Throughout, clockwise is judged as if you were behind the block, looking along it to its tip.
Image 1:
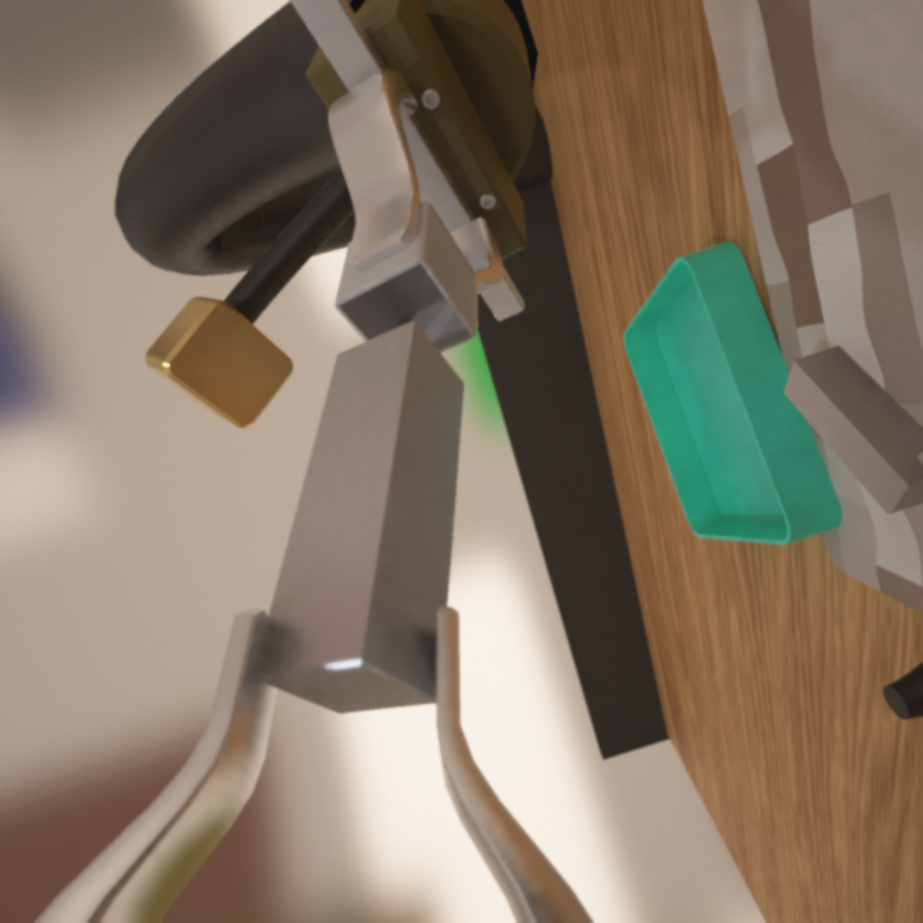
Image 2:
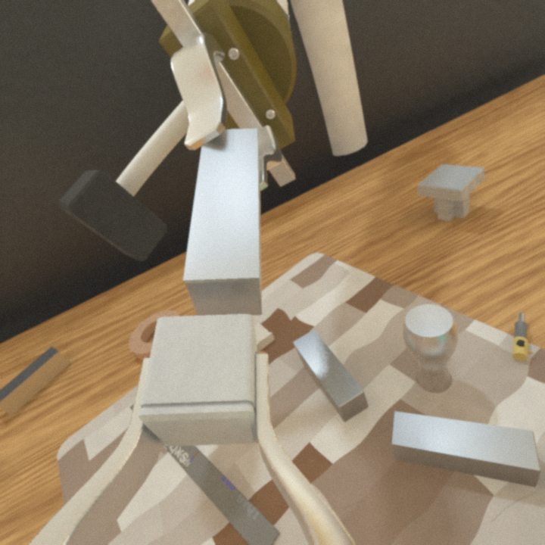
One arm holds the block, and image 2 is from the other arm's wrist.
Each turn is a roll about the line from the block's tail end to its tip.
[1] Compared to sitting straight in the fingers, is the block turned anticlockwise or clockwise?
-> Anticlockwise
